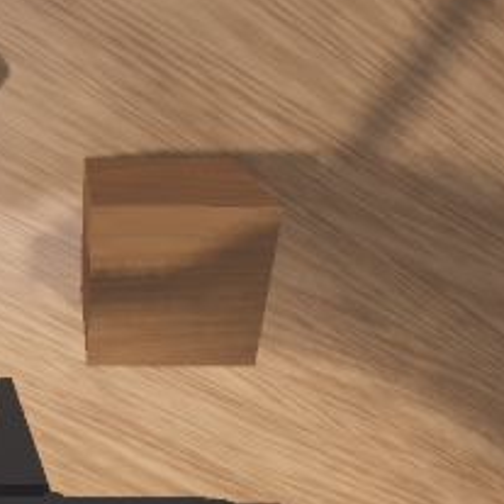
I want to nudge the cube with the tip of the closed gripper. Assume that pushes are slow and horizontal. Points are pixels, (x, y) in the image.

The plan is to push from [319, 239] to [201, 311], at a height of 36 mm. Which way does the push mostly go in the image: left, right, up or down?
left

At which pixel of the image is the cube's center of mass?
[164, 255]

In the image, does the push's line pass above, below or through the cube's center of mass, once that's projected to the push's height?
Below it

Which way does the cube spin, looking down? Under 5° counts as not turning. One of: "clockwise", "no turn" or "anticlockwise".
clockwise
